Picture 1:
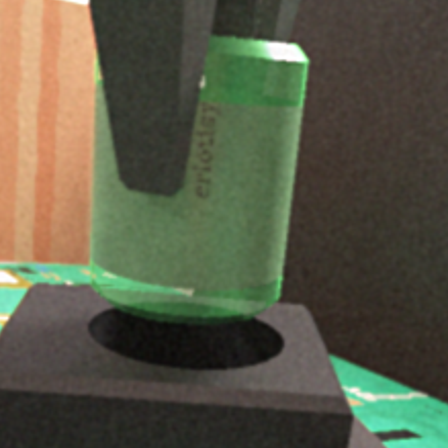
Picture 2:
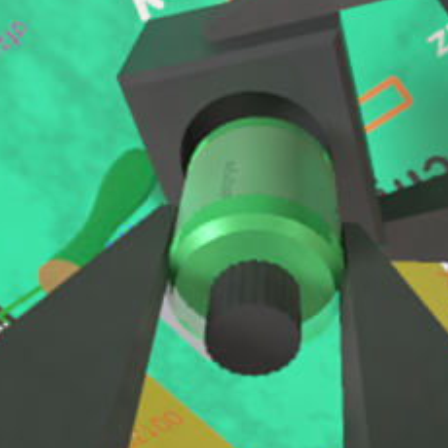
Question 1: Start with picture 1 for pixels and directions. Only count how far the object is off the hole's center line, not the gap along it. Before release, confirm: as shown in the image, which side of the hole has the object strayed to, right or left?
Left

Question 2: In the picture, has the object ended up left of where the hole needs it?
Yes

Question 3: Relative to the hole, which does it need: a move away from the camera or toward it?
away

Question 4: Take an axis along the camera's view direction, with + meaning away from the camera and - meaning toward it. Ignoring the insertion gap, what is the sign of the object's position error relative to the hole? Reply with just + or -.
-
